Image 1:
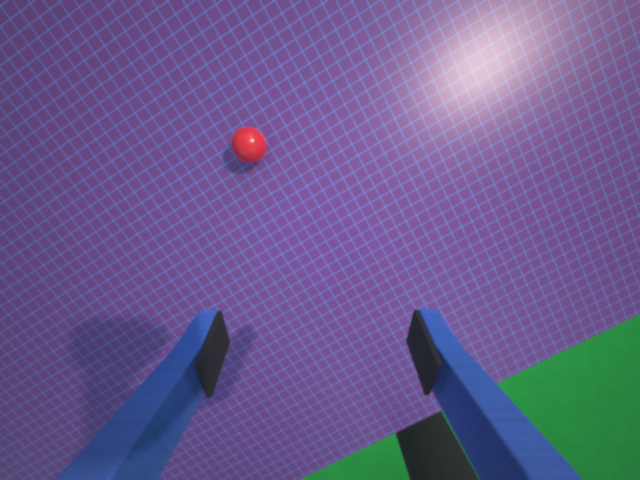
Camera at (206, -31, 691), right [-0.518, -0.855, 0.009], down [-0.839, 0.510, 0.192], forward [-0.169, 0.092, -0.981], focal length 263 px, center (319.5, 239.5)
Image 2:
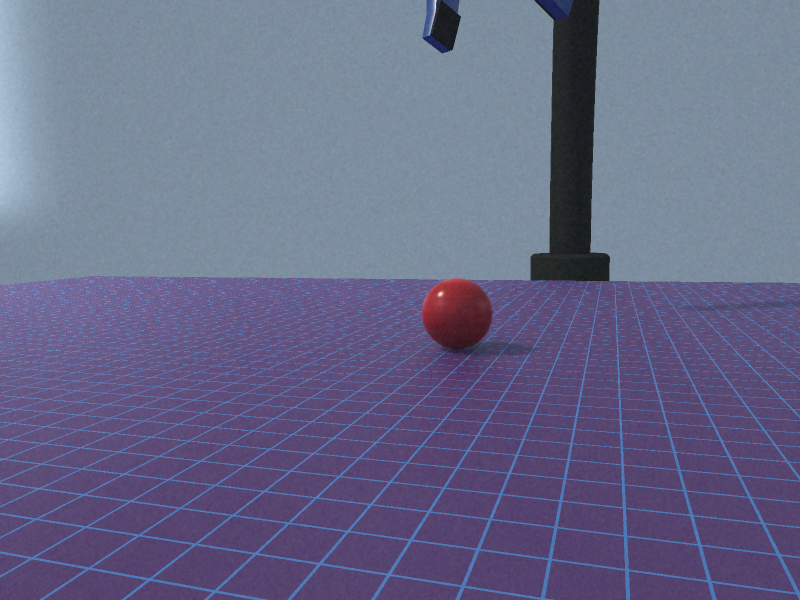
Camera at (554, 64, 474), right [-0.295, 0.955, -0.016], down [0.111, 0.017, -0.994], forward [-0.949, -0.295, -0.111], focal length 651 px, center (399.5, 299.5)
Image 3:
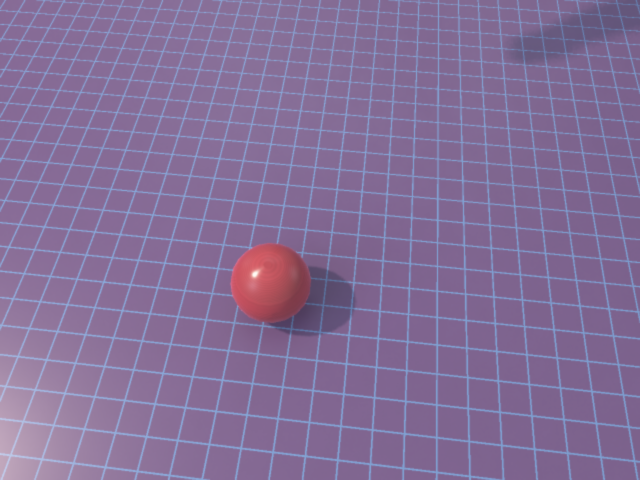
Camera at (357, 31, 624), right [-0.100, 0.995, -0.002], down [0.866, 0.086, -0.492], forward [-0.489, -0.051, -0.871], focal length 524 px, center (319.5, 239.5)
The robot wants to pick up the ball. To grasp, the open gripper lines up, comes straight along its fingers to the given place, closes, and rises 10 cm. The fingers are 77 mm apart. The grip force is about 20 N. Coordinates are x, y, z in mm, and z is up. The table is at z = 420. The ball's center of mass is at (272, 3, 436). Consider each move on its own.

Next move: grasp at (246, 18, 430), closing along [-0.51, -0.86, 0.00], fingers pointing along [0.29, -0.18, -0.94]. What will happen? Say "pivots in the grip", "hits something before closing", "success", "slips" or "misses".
misses

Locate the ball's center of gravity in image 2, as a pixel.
(457, 313)

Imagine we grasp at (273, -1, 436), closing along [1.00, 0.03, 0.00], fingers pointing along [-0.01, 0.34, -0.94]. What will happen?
It's held firmly, and lifts cleanly.
